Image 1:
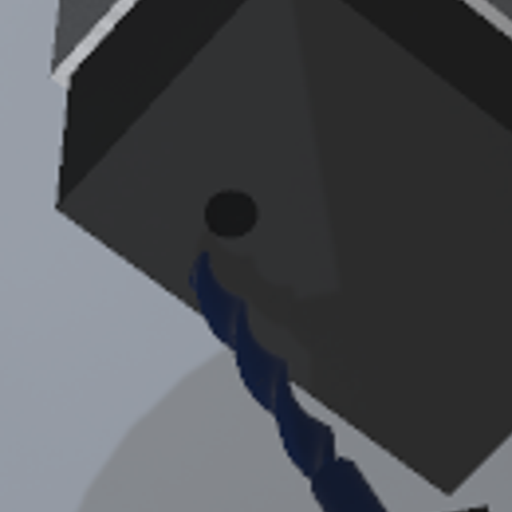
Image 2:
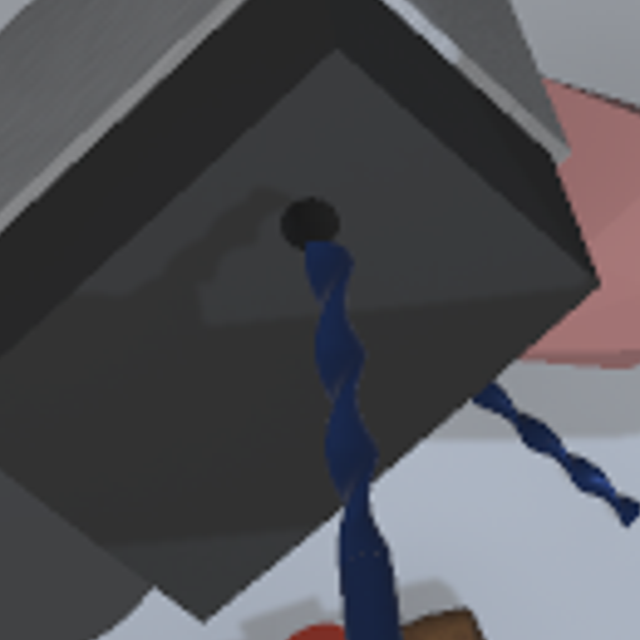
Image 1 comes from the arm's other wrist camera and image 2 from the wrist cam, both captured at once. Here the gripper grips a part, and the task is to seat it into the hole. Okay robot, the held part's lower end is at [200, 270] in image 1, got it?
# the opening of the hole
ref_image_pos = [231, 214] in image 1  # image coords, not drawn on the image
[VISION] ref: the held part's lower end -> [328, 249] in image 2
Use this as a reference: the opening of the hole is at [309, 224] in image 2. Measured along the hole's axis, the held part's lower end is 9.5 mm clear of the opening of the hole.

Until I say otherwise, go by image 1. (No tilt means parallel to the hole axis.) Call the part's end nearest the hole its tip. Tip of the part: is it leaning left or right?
Left.
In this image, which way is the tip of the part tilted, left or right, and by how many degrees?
Left, 18 degrees
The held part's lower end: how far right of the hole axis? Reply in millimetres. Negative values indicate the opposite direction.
-3
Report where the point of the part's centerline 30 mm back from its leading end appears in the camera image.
[336, 483]
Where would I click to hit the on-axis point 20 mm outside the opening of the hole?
[237, 351]
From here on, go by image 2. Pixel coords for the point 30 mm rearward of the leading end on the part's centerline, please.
[366, 573]
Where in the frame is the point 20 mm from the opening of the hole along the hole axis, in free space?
[329, 353]
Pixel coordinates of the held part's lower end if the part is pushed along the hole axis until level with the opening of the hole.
[318, 193]
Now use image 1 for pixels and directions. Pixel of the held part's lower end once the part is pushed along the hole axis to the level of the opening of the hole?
[199, 209]
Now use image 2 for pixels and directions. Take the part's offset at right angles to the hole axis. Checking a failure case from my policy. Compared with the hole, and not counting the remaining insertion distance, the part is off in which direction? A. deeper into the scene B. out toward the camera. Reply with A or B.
B
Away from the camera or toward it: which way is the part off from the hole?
toward
